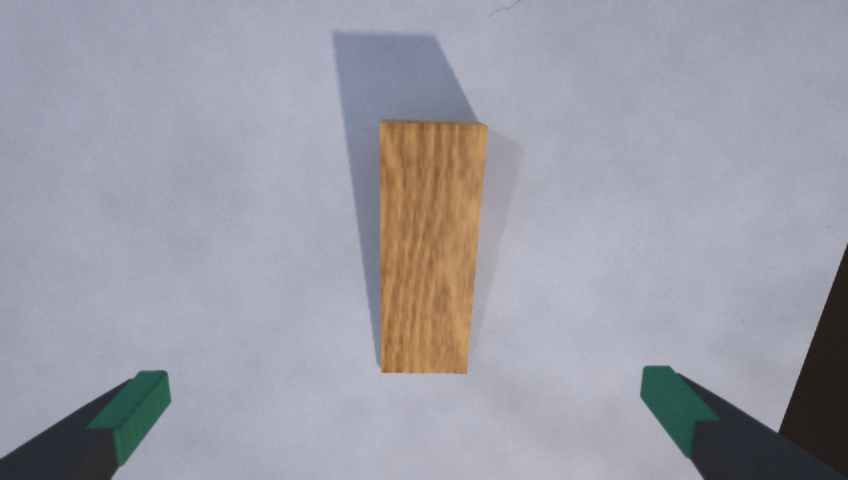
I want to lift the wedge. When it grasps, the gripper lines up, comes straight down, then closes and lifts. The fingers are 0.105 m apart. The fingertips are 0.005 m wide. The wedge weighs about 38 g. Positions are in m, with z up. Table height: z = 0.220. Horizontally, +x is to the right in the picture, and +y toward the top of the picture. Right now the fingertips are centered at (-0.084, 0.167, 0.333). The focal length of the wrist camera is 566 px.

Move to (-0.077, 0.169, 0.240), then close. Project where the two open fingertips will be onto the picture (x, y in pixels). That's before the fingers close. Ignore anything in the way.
(288, 255) and (563, 254)

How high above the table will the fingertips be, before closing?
0.020 m

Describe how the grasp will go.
The fingers miss it, and close on air.
